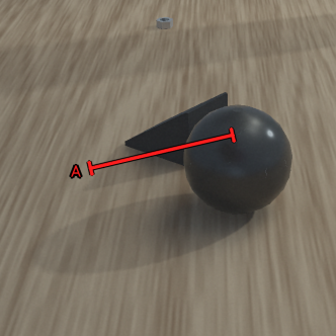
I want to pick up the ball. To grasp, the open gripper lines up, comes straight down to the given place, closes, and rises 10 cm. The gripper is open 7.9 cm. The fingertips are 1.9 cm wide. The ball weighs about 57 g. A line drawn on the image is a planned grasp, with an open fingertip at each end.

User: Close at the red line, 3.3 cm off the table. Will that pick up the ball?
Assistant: No
